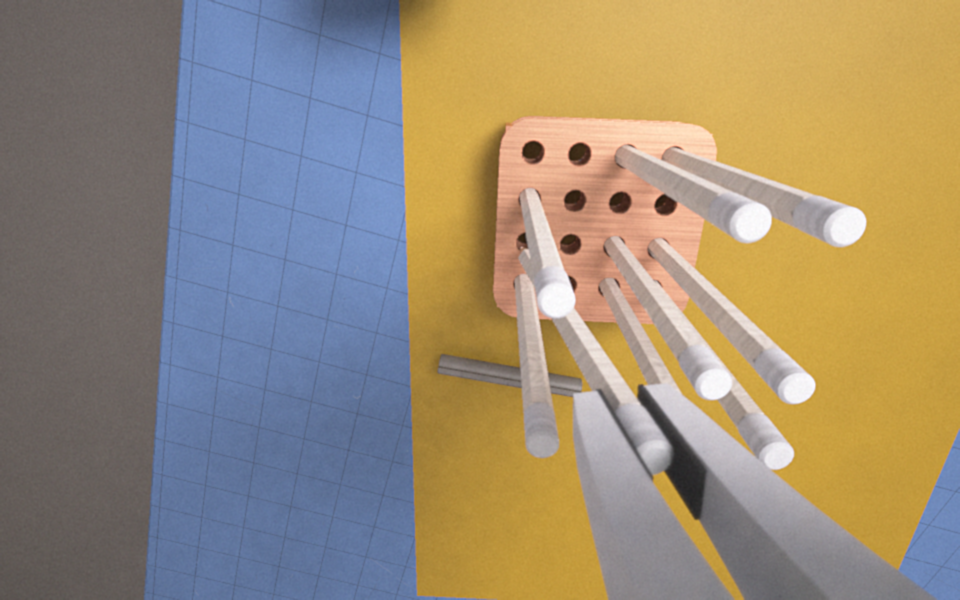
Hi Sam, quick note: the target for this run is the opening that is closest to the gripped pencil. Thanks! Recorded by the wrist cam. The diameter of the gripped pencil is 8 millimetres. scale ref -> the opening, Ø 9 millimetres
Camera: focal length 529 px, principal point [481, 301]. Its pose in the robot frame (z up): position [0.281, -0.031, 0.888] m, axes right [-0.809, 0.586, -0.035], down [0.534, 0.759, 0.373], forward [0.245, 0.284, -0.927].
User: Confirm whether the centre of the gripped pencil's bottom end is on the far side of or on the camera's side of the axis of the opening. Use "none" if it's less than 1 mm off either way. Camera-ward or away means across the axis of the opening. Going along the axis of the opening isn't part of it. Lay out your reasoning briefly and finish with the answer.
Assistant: Leading end at [521, 247], opening at [526, 242]
Gap along the axis ≈ 0.2 mm
Pushed straight in, it lands at [521, 247]
Its miss has a component of 4.1 px away from the camera
Scale that way ≈ 2.29 px/mm
Offset = 4.1 / 2.29 = 1.8 mm
Answer: Far side

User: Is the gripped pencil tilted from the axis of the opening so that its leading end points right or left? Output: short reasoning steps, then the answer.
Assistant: Leading end at [521, 247]
50 mm back along its center line: [547, 289]
If it were straight, that would be at [527, 289]
The difference has a component of 20.4 px right
At about 3.0 px/mm, that's 20.4 / 3.0 = 6.8 mm
Its tail end leans asin(6.8 / 50) = 8° that way, so its leading end points left
Answer: Left

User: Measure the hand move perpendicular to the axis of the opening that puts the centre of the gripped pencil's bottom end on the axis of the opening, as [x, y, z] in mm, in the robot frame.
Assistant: [-3.0, -0.5, 0.0]

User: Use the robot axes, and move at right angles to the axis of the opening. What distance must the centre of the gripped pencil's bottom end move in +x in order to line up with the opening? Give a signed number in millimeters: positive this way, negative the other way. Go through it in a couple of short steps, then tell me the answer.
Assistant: Move right ≈ 2.4 mm, along [-0.90, 0.44, 0.00]
Move away from the camera ≈ -1.8 mm, along [0.44, 0.90, 0.00]
x: 2.4 × -0.9 + -1.8 × 0.44 = -3.0 mm
Answer: -3.0

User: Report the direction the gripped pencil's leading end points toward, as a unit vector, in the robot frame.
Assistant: [0.11, -0.08, -0.99]

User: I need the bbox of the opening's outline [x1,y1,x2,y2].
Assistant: [516, 232, 537, 253]

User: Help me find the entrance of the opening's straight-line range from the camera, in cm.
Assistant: 22.5 cm

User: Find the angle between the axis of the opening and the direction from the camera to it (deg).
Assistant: 16

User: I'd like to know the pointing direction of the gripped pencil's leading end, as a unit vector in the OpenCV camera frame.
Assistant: [-0.10, -0.37, 0.92]

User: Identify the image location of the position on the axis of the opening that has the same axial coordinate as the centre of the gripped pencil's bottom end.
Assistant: [526, 243]
